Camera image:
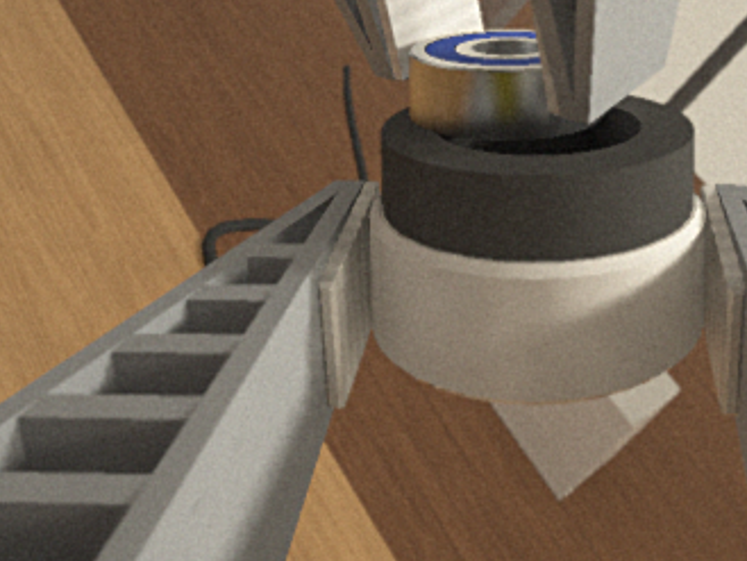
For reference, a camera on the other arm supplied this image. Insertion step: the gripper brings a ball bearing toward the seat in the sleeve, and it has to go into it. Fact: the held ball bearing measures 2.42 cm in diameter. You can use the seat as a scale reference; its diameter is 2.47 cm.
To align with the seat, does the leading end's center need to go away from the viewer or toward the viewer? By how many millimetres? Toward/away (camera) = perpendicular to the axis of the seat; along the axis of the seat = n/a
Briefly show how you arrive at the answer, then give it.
Leading end at (507, 110), seat at (538, 123)
Gap along the axis ≈ 0.3 mm
Pushed straight in, it lands at (507, 113)
Its miss has a component of 10.6 px away from the viewer
Scale that way ≈ 2.22 px/mm
Offset = 10.6 / 2.22 = 4.8 mm
Answer: 4.8 mm toward
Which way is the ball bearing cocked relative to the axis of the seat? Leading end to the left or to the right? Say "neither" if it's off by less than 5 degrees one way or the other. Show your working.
Leading end at (507, 110)
10 mm back along its center line: (507, 31)
If it were straight, that would be at (507, 31)
The difference has a component of 0.4 px to the right
At about 8.11 px/mm, that's 0.4 / 8.11 = 0.0 mm
Its tail end leans asin(0.0 / 10) = 0° that way
Answer: neither
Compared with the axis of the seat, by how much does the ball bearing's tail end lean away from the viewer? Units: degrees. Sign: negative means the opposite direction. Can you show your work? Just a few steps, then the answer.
Leading end at (507, 110)
10 mm back along its center line: (507, 31)
If it were straight, that would be at (507, 31)
The difference has a component of 0.2 px toward the viewer
At about 1.43 px/mm, that's 0.2 / 1.43 = 0.1 mm
Its tail end leans asin(0.1 / 10) = 1° that way, so its leading end points away from the viewer
Answer: -1
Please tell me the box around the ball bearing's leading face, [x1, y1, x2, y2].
[409, 86, 604, 140]
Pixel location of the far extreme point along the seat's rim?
(536, 97)
